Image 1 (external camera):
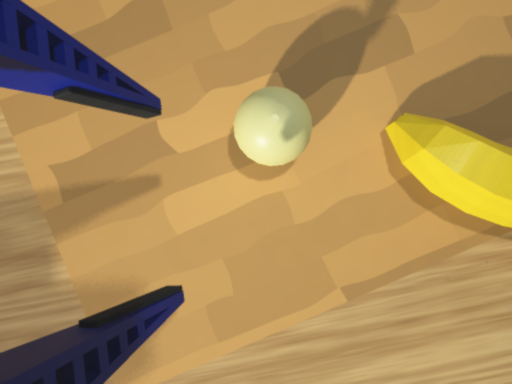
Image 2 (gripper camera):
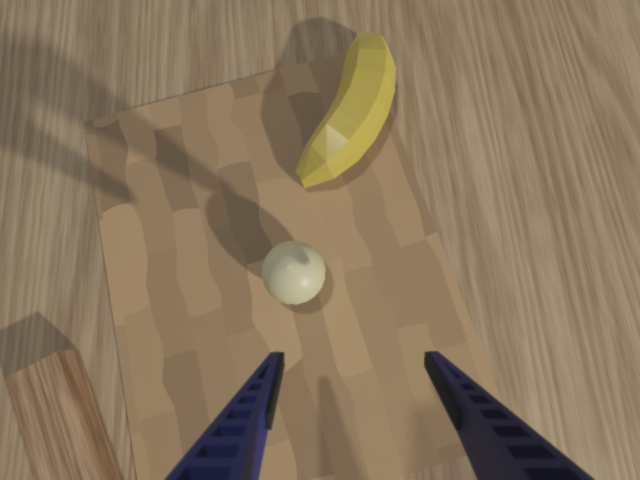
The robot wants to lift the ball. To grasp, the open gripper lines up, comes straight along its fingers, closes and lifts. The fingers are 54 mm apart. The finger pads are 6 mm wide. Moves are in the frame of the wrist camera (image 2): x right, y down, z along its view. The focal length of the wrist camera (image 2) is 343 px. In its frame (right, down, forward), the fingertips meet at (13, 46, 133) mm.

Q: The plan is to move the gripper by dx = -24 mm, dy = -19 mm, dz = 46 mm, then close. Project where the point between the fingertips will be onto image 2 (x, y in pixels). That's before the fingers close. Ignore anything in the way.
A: (300, 291)

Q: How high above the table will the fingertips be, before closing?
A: 27 mm

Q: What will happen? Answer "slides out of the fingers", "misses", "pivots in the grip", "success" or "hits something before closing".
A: slides out of the fingers
